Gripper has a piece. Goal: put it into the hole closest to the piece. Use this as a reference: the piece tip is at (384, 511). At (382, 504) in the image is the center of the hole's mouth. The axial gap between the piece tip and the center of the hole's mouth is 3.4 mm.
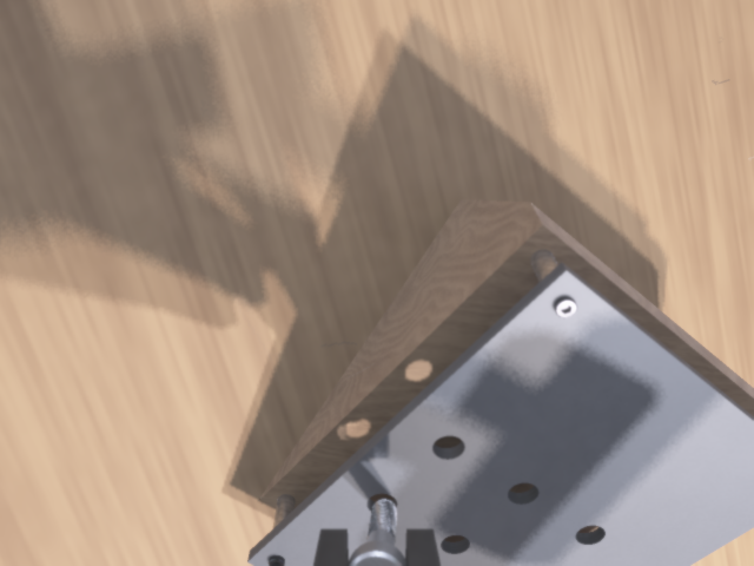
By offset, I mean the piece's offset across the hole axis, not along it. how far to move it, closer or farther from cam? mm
farther, 2 mm
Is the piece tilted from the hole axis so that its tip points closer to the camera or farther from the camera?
Farther
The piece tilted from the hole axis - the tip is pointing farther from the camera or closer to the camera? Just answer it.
Farther
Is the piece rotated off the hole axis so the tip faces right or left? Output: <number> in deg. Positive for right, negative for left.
+3
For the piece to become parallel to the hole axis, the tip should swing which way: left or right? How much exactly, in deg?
3° left
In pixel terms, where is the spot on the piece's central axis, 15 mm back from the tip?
(381, 540)
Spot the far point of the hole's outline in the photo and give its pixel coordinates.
(382, 514)
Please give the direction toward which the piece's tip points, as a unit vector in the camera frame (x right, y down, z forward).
[0.06, -0.04, 1.00]
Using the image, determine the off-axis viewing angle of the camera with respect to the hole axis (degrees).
50
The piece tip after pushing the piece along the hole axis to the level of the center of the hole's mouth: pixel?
(384, 499)
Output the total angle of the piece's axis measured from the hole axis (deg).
28
